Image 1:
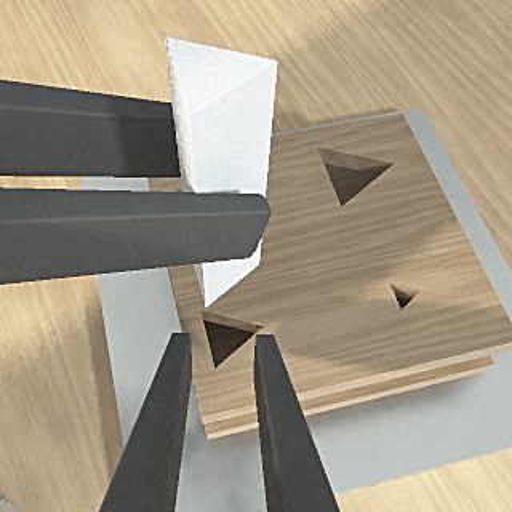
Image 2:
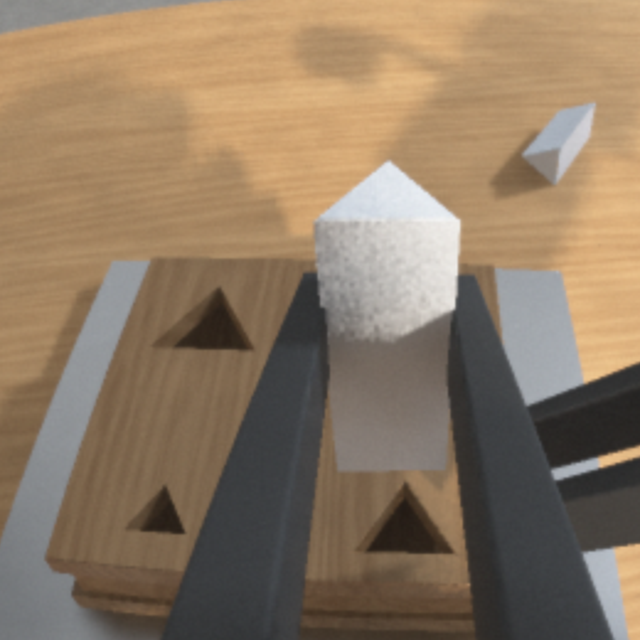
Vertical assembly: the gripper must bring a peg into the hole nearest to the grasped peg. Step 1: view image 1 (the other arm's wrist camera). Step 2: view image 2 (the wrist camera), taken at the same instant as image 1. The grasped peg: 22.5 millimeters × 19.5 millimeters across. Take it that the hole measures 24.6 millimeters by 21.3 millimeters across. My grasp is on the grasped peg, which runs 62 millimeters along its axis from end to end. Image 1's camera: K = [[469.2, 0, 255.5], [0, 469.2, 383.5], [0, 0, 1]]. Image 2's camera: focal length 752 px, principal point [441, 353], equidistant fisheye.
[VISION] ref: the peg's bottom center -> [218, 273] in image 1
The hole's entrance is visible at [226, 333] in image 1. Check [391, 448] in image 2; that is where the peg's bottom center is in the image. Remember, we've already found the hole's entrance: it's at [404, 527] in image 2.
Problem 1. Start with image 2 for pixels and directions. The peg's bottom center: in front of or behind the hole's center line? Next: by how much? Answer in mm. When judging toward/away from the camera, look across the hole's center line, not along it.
0 mm

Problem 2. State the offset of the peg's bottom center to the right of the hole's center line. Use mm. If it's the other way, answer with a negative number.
-3

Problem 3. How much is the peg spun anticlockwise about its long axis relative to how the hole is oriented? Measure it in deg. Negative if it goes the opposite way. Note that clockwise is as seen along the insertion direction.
1

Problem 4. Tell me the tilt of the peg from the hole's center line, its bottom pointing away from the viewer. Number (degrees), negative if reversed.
-3

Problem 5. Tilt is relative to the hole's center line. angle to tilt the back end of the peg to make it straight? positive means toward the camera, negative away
+3°

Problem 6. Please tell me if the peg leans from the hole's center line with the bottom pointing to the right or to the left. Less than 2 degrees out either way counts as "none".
none

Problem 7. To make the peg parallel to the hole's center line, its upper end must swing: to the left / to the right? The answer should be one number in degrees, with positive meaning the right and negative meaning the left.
1
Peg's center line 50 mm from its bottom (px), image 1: [212, 124]
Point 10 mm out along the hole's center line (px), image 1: [225, 320]
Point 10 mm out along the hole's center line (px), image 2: [405, 506]
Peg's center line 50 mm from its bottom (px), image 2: [387, 255]
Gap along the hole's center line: 33 mm
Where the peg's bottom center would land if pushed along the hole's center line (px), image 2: [390, 527]
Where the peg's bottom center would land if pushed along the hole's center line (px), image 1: [223, 325]
